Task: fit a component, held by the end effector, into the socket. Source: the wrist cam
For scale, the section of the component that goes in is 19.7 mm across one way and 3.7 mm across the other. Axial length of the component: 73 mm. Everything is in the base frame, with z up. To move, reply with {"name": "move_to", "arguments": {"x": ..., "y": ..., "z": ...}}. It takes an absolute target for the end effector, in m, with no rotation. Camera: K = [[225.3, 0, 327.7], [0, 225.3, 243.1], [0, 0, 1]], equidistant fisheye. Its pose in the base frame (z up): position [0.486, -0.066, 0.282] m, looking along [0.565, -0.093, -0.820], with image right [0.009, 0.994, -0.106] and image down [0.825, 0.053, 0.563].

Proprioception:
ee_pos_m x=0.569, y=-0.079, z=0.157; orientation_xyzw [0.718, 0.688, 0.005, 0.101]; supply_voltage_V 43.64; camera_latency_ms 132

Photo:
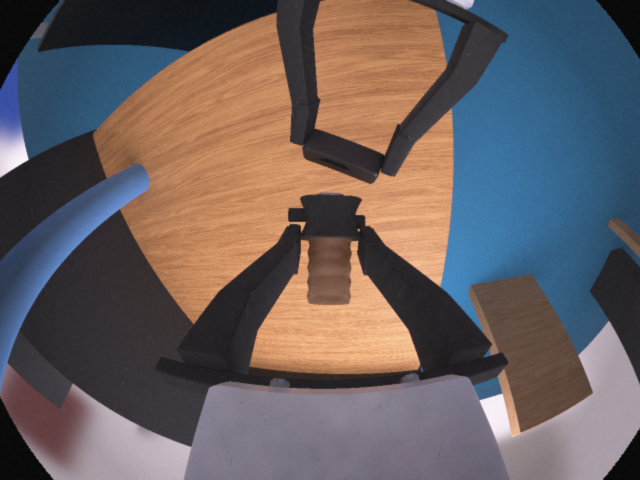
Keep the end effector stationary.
{"name": "move_to", "arguments": {"x": 0.569, "y": -0.079, "z": 0.157}}
